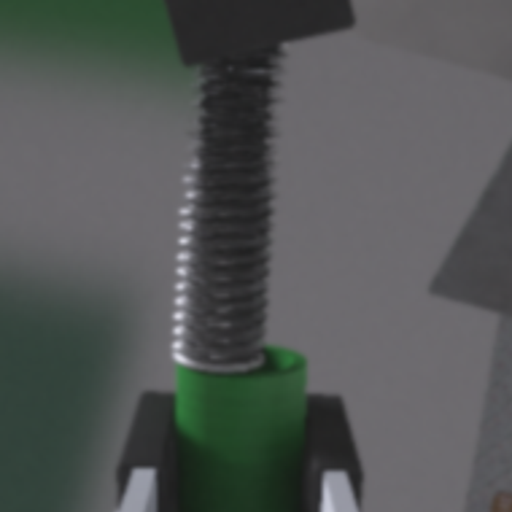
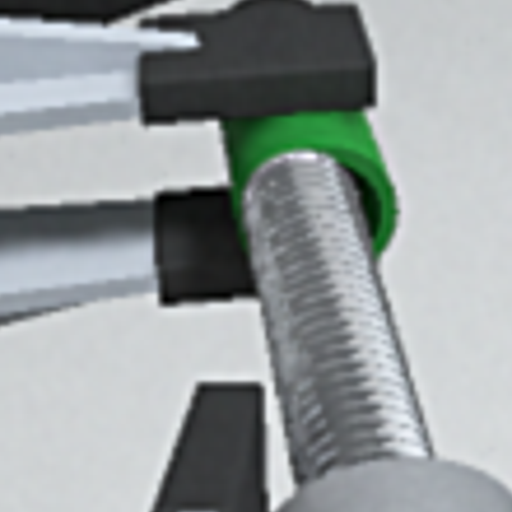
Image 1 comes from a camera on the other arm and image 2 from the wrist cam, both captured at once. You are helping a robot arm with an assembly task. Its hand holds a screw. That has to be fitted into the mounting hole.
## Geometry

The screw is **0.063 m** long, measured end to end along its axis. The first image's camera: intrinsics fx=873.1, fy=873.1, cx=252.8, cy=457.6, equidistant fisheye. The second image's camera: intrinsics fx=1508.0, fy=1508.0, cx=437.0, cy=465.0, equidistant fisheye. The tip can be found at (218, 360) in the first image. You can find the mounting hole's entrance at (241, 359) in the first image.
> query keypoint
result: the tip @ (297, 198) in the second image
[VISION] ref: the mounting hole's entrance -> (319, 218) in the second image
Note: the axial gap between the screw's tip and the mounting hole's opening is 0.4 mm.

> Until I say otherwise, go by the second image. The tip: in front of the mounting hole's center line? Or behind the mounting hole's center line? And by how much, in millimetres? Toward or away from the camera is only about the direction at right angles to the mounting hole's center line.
in front, 3.3 mm

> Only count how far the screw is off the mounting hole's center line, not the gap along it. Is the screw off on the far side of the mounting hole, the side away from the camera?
No

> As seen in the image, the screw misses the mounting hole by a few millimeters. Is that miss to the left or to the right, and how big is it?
To the left, 1.6 mm

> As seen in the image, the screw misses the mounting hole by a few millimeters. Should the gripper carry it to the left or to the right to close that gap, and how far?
To the right, 1.6 mm

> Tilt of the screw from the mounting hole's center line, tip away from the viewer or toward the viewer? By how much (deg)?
toward, 3°

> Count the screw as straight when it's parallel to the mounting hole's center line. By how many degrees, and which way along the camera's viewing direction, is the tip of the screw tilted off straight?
3° toward the camera

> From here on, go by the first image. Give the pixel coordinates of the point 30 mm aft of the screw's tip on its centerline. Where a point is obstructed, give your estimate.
(234, 123)

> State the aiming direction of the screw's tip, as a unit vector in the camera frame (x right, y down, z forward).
[-0.07, 0.92, 0.38]

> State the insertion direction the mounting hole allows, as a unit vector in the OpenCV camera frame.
[-0.02, 0.93, 0.38]

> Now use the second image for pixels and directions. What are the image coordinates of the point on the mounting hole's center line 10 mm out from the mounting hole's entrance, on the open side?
(332, 266)

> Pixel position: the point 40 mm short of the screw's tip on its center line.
(358, 447)

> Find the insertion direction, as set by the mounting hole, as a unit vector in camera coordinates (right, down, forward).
[-0.20, -0.62, 0.76]

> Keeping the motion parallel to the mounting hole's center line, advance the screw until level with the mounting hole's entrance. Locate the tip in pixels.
(297, 196)

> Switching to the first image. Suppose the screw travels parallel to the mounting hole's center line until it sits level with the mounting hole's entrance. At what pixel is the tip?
(218, 363)

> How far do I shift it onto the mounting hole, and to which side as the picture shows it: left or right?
3.0 mm to the right

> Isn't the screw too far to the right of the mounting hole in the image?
No

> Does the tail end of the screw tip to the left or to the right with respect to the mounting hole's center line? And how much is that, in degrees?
right, 3°
